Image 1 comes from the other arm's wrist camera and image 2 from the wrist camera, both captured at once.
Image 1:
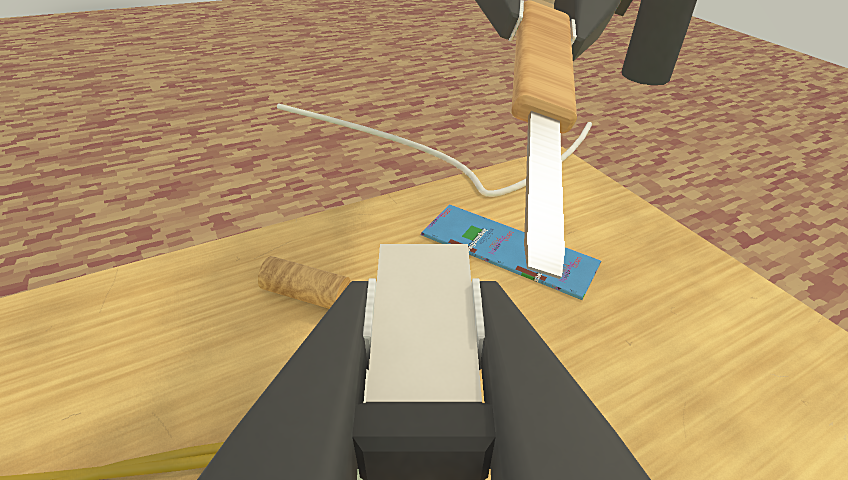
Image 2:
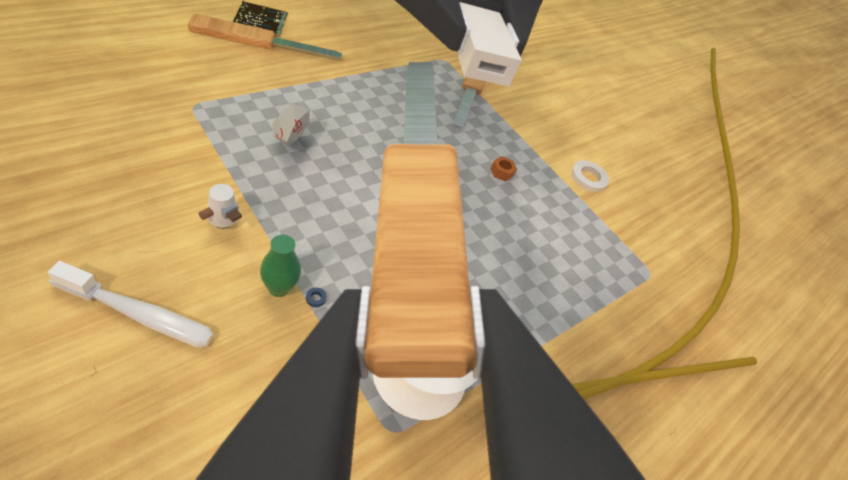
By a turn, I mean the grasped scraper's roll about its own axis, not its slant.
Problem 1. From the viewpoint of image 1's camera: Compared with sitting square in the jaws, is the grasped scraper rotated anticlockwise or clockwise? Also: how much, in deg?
0°
